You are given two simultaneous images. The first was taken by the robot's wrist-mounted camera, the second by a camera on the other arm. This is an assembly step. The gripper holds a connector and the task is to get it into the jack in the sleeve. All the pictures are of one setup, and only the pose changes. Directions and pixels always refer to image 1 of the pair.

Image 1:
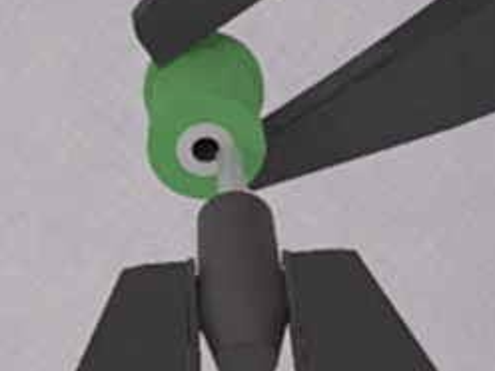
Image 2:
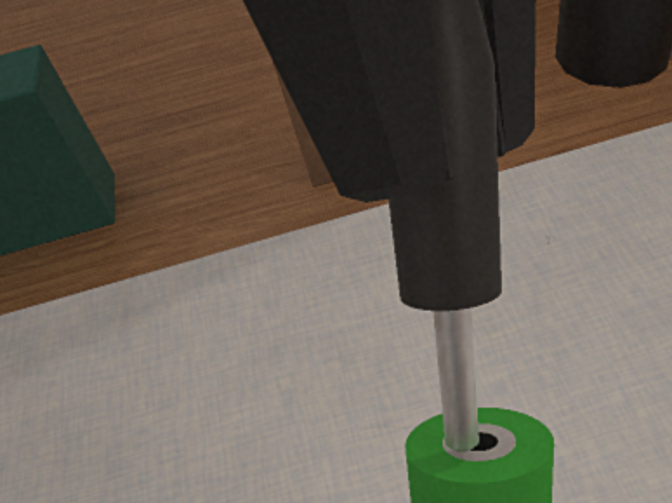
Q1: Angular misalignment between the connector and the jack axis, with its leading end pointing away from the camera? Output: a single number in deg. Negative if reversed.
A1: -2
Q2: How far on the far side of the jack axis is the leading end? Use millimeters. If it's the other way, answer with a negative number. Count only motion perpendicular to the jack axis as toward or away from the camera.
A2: +0.5
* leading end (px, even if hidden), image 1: (229, 155)
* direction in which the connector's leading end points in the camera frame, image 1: [-0.04, -0.60, 0.80]

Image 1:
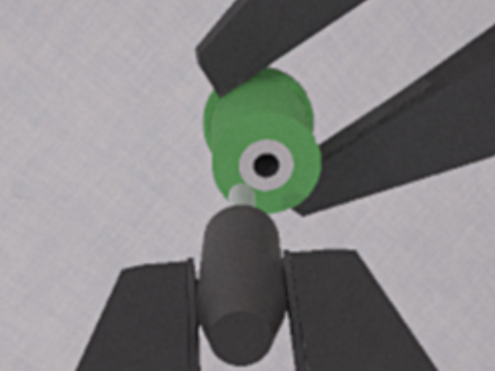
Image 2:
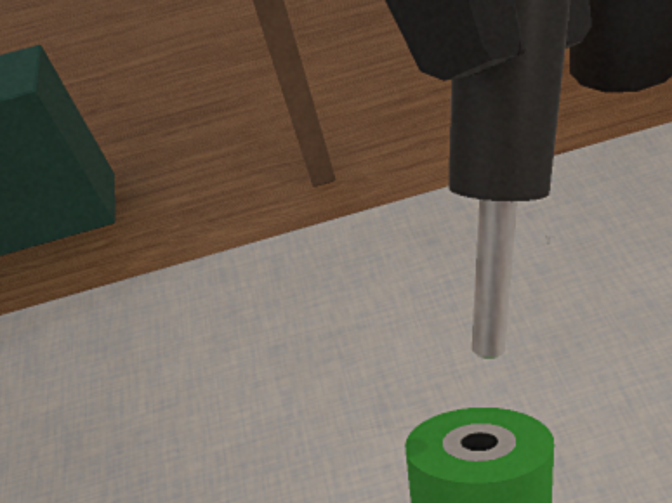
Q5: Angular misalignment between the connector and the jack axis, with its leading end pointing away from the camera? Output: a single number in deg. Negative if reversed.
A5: +4
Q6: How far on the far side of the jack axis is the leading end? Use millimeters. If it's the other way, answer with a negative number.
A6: +0.3
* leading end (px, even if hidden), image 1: (241, 194)
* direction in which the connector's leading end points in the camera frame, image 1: [0.03, -0.41, 0.91]
